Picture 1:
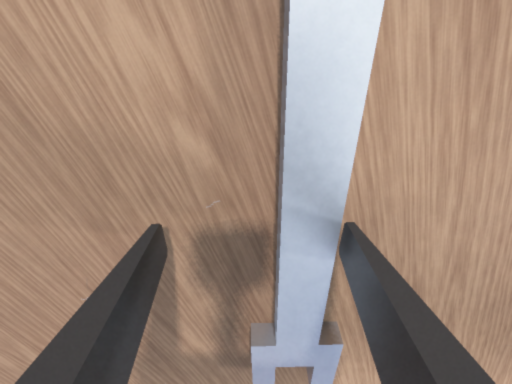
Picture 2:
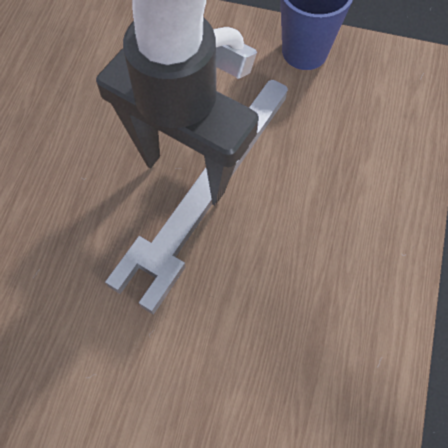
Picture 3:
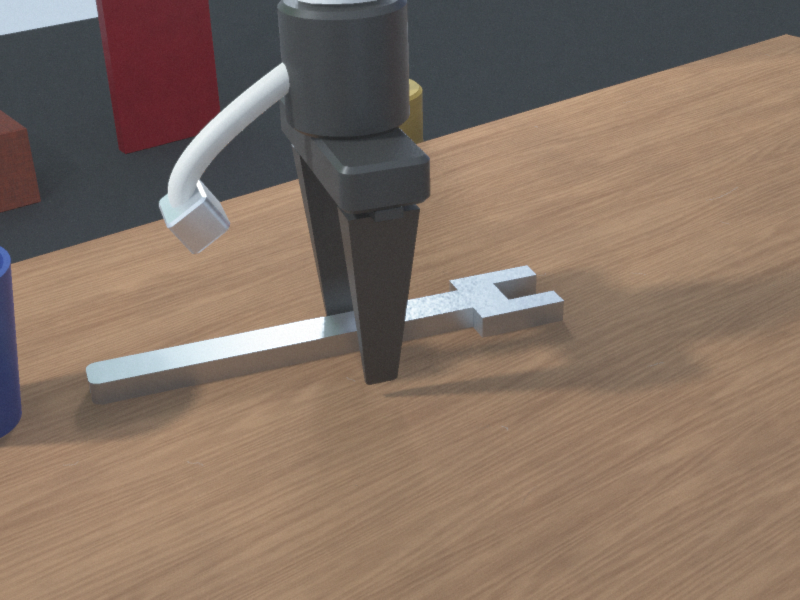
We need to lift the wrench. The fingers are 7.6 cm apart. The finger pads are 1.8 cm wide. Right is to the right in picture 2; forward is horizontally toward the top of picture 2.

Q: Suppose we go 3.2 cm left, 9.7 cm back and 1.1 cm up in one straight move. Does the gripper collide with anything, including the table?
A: No.
